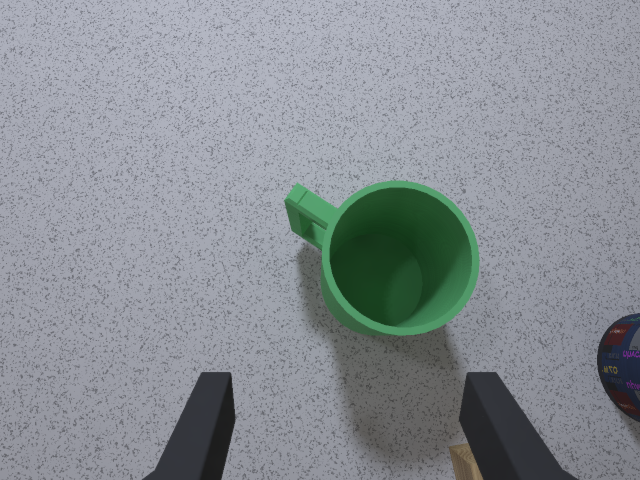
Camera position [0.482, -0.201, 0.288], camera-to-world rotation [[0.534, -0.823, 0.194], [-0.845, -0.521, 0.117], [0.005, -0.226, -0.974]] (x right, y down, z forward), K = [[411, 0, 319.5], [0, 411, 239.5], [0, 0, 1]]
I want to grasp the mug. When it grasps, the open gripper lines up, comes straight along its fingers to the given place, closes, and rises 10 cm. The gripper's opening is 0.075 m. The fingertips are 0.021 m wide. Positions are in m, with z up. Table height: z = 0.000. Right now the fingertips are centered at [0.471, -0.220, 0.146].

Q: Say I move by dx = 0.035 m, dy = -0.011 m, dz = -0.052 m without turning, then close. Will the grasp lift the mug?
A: No.
